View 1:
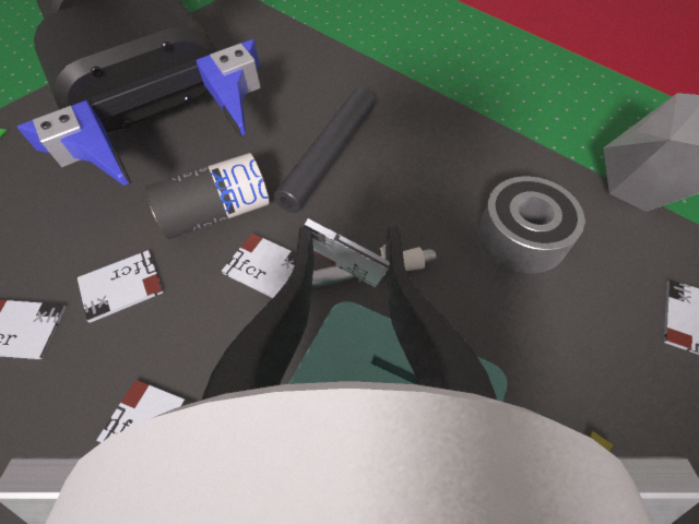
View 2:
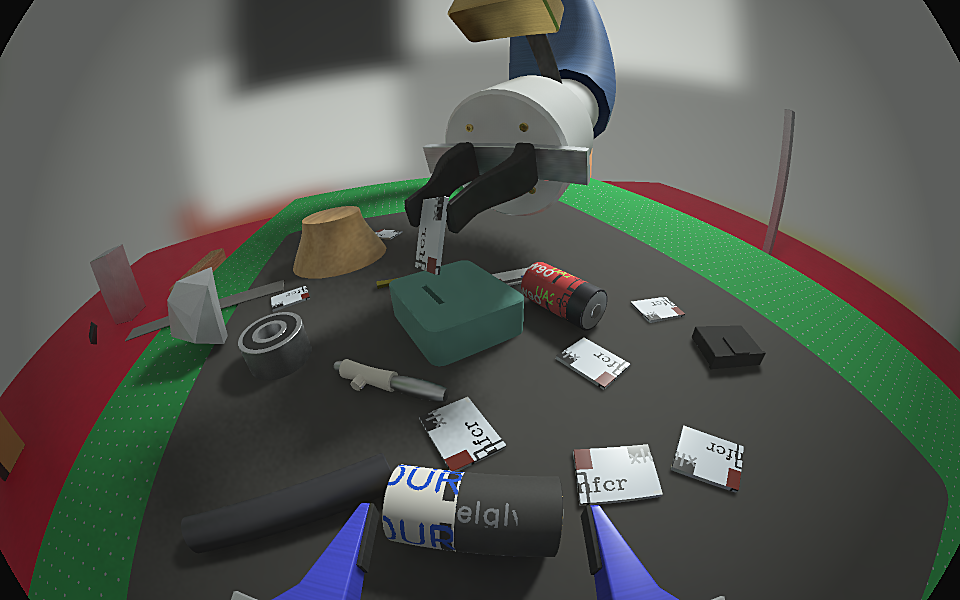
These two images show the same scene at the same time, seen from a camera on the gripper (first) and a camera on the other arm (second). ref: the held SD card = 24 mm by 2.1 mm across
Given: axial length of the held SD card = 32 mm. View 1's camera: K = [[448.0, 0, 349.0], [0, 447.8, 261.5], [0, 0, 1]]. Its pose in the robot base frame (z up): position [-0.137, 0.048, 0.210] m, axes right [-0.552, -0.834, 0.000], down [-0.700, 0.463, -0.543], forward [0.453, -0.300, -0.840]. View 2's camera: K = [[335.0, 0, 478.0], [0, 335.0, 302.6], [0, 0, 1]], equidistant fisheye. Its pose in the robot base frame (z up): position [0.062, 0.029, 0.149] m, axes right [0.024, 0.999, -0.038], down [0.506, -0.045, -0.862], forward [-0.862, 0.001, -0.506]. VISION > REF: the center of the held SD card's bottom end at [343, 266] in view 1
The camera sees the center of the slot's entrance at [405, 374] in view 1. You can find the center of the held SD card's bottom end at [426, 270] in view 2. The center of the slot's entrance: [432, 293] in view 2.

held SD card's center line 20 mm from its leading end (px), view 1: [346, 253]
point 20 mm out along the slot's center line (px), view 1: [412, 352]
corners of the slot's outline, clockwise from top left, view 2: [421, 286], [426, 284], [444, 302], [439, 303]
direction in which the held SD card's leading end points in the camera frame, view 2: [-0.12, 0.97, 0.19]
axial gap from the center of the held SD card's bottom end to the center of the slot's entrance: 29 mm
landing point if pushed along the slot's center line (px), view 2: [433, 326]
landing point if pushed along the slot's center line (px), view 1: [344, 308]
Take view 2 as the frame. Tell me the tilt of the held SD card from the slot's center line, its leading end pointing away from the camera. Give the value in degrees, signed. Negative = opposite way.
-18
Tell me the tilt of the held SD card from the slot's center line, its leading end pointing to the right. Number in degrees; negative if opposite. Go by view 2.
-13
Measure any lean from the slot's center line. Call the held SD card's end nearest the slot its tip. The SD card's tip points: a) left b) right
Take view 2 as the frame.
a
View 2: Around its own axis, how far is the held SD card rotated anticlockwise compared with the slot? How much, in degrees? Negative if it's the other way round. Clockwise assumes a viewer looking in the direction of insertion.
-2
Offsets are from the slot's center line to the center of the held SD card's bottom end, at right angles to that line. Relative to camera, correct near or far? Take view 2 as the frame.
Far
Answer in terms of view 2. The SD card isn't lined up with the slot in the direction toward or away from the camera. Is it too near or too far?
Too near
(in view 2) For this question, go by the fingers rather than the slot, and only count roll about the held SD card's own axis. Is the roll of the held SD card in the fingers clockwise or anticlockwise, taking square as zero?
clockwise
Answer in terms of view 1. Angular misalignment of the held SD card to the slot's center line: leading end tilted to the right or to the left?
left
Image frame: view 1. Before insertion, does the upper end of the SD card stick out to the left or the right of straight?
right
